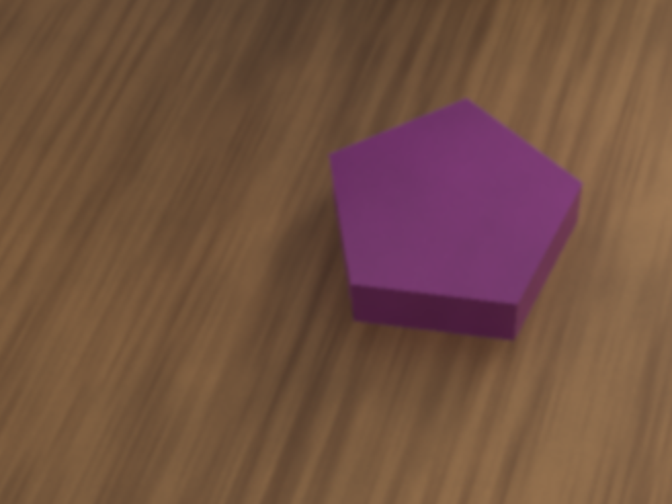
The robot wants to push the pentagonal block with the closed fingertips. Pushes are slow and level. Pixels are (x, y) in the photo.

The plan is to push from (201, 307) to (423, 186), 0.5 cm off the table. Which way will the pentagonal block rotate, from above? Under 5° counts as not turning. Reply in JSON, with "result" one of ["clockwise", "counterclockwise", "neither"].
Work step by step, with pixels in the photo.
In the photo, it goes mostly right.
The center of mass is at (448, 221). Projected to the push's height, it's at (448, 227).
The push's line passes above the center of mass.
Pushing right, above the center of mass, turns it clockwise.
Answer: {"result": "clockwise"}
